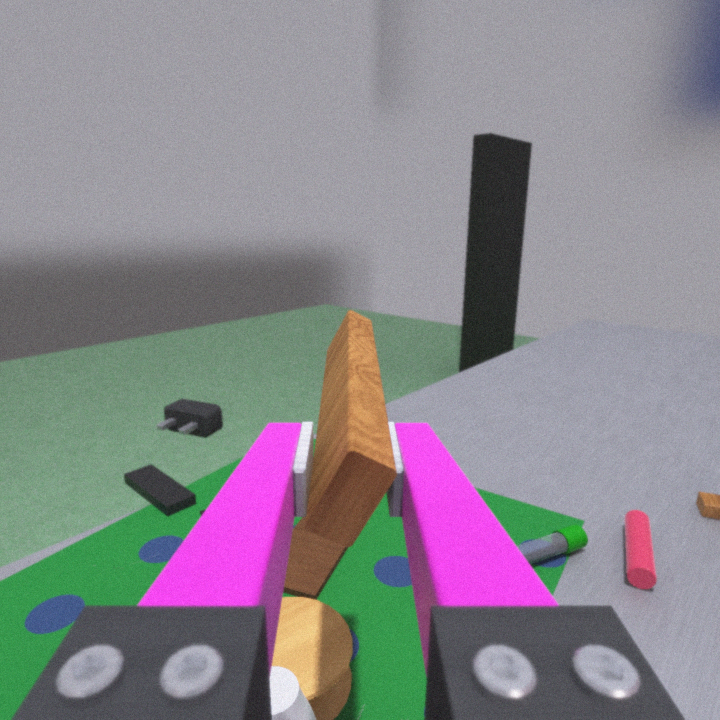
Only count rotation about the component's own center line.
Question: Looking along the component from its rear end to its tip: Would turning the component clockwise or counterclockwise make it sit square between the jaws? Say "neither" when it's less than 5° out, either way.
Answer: Counterclockwise

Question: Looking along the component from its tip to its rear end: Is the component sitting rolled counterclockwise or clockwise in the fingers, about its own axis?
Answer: Counterclockwise

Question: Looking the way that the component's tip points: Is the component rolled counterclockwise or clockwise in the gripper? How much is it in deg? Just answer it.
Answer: 28° clockwise
